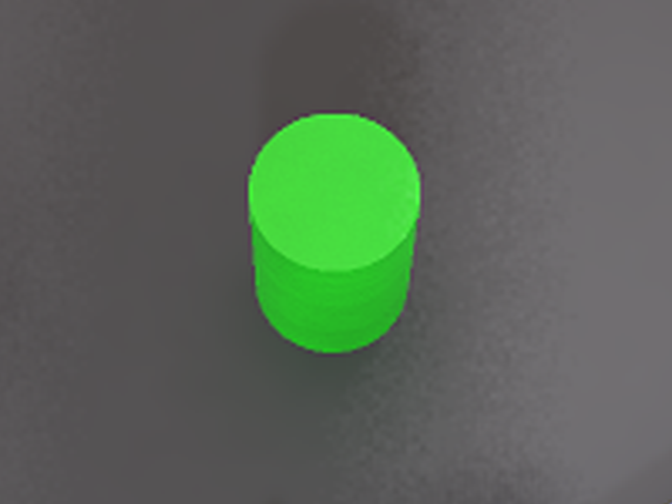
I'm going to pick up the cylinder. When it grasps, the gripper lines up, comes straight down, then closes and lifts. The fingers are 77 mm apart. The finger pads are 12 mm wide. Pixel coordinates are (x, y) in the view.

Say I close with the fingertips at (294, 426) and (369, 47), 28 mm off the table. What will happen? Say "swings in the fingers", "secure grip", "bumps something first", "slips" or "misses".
secure grip
